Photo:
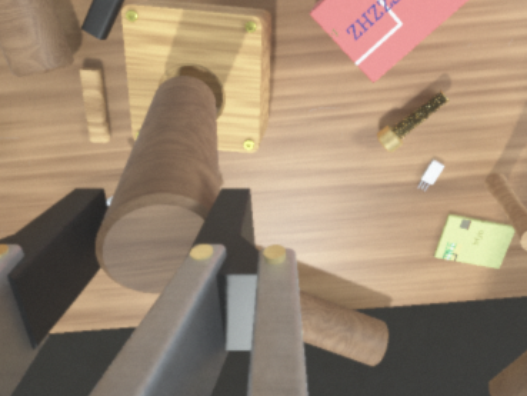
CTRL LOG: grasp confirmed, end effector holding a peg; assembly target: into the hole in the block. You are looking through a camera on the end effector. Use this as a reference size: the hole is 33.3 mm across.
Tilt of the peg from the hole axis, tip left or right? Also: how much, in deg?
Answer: left, 16.3°
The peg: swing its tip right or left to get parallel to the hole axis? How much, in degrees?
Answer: right, 16.3°
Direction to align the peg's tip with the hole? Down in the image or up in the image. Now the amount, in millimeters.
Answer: up, 1.5 mm
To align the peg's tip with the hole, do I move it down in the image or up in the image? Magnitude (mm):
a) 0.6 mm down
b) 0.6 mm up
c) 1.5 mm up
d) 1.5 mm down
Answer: c
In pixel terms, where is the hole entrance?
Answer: (191, 96)
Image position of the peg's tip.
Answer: (185, 103)
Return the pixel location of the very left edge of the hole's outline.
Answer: (161, 96)
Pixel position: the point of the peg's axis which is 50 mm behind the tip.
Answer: (179, 139)
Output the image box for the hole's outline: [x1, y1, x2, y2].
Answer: [161, 66, 221, 124]
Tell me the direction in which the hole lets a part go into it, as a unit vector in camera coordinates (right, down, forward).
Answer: [0.00, -0.35, 0.93]
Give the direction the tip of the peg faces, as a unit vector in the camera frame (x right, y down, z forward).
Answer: [-0.28, -0.34, 0.90]
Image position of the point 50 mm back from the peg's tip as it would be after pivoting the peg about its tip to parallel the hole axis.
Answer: (144, 141)
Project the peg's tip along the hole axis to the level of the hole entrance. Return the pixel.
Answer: (190, 98)
